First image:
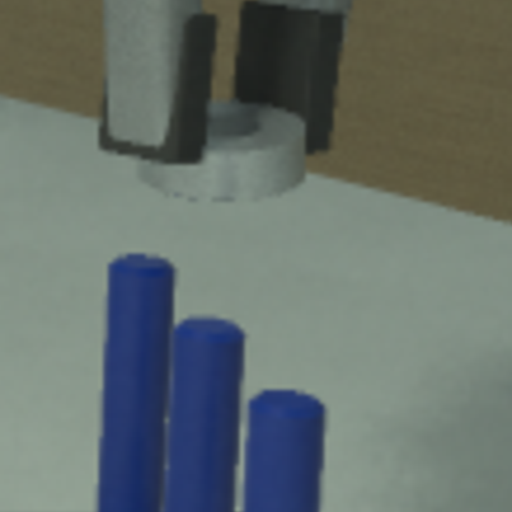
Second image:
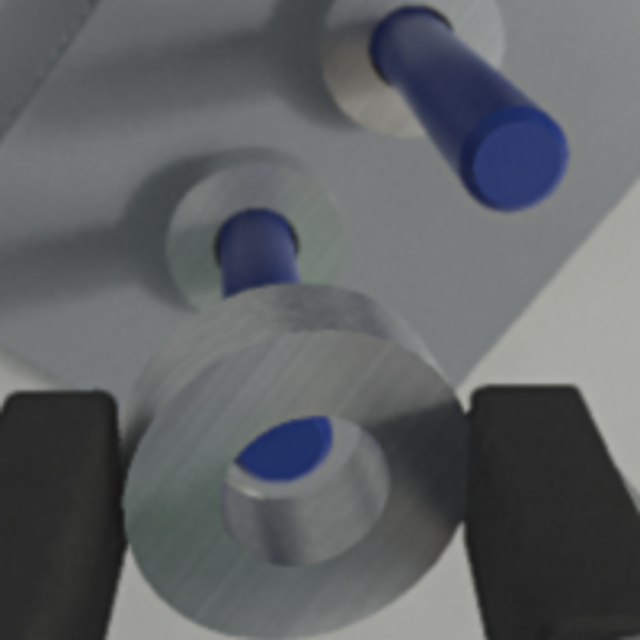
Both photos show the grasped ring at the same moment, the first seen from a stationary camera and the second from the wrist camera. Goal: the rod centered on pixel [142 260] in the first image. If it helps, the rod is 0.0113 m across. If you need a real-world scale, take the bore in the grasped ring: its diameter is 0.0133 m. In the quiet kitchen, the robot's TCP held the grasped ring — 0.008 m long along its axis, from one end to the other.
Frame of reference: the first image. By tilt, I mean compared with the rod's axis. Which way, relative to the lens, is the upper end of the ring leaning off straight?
Toward the lens
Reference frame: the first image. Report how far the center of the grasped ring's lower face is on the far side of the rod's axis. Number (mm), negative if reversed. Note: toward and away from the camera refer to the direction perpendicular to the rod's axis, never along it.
-8
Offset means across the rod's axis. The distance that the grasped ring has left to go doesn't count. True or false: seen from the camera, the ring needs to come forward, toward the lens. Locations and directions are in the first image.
False
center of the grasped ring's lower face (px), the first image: (220, 174)
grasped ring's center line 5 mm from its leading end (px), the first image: (220, 145)
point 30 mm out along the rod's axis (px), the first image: (151, 87)
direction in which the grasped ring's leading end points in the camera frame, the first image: [0.06, 0.97, 0.24]
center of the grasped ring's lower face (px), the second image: (285, 430)
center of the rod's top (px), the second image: (281, 447)
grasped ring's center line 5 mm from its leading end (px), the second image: (297, 466)
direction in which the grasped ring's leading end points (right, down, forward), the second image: [-0.21, -0.28, 0.94]
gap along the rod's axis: 18 mm
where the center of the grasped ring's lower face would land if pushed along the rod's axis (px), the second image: (271, 327)
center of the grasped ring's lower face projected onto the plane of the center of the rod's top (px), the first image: (215, 277)
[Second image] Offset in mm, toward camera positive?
14 mm
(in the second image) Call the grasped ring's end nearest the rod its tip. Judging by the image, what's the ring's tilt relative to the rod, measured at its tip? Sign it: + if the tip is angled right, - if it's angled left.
-6.6°
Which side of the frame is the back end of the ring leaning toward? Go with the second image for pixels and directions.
Right
